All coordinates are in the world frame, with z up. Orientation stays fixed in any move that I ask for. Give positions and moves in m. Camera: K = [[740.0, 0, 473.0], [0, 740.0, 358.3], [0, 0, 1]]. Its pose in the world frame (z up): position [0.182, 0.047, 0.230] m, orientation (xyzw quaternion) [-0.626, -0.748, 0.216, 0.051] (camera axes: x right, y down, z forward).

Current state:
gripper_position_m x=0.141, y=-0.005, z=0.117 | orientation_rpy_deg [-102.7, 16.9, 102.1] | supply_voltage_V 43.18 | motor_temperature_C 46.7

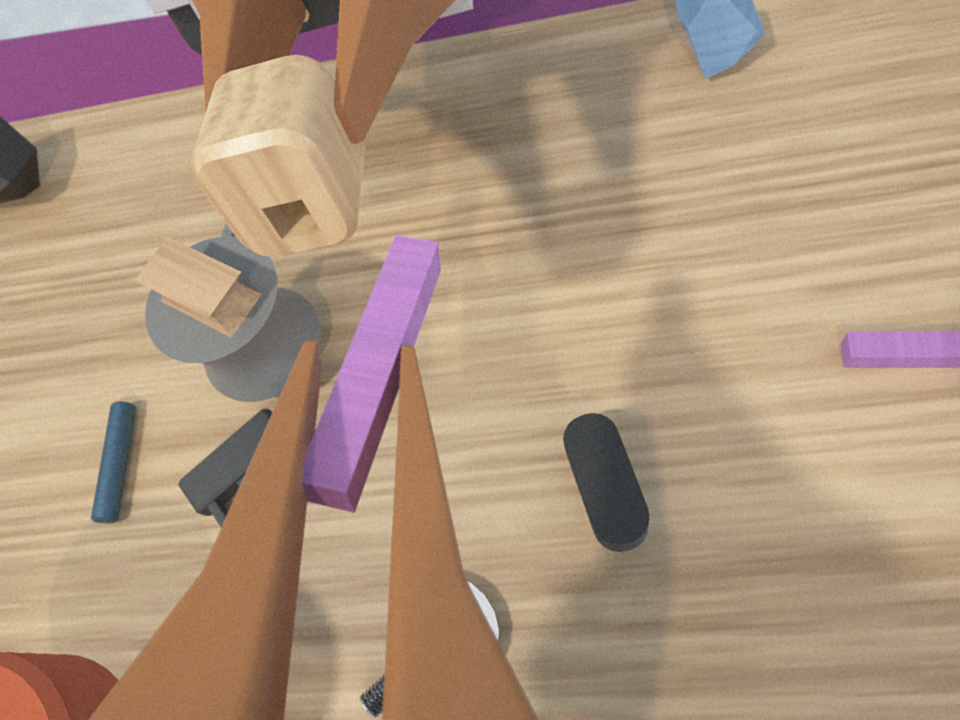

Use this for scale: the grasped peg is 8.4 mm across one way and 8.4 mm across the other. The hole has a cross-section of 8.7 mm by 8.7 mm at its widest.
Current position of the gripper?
x=0.141, y=-0.005, z=0.117

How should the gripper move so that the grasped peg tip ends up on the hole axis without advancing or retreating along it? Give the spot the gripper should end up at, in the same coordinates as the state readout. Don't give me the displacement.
x=0.146, y=-0.029, z=0.124

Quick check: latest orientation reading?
[-102.7, 16.9, 102.1]
